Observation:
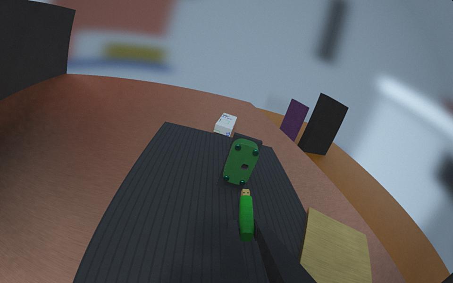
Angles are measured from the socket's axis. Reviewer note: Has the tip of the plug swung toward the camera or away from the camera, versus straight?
The tip has swung 4° away from the camera.
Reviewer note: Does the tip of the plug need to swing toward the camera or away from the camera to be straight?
The tip needs to swing 4° toward the camera.
